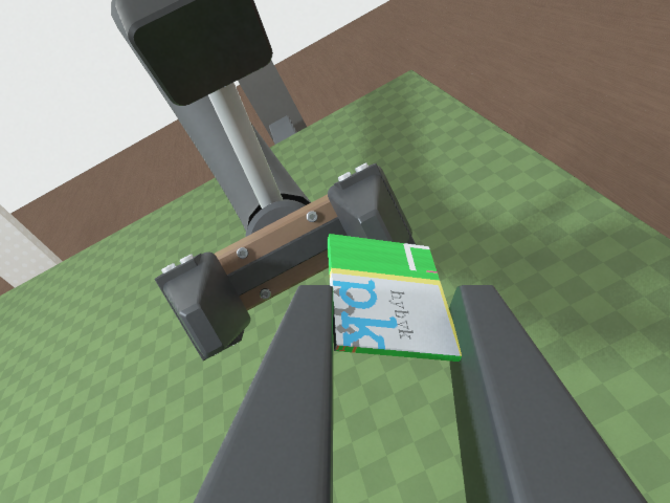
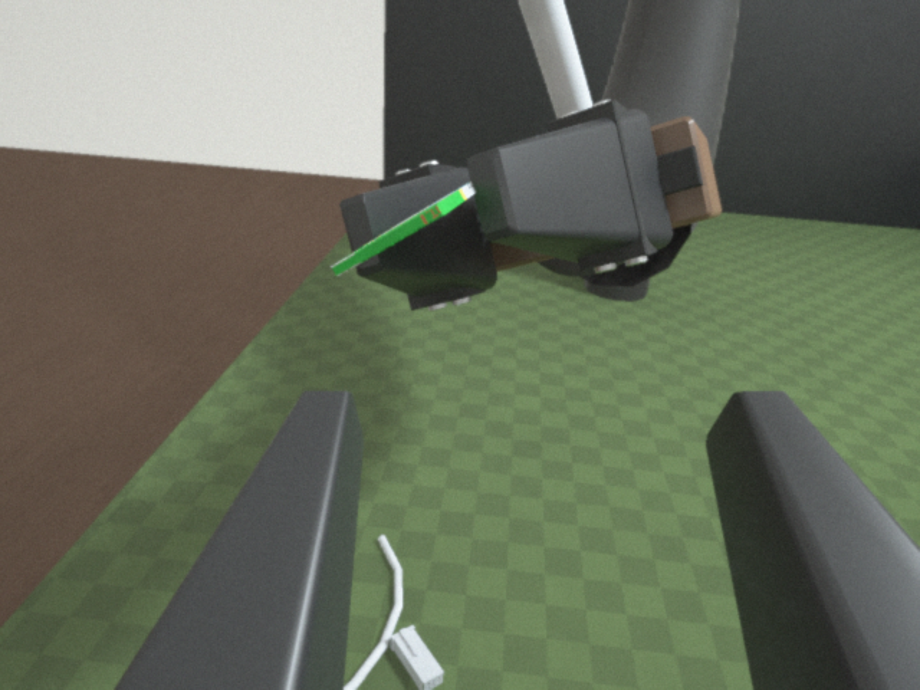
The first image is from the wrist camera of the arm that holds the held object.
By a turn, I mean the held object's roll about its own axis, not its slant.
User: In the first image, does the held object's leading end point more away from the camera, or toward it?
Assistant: Away
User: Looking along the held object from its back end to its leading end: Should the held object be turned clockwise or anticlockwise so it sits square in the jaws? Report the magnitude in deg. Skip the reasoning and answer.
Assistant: 12 degrees anticlockwise
